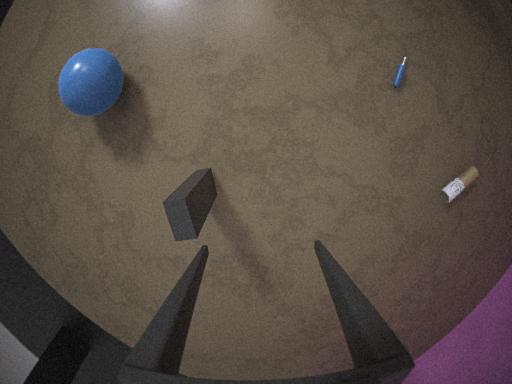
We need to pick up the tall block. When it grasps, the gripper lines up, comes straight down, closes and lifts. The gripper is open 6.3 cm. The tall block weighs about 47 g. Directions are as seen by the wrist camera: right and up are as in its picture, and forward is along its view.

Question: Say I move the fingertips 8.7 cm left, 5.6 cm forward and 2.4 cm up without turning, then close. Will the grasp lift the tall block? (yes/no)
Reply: no

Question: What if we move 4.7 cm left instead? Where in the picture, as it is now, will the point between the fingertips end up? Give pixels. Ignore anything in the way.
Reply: (183, 246)

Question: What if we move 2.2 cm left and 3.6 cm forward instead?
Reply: (229, 236)

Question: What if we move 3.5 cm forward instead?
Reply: (260, 236)

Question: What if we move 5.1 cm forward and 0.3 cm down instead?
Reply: (259, 235)
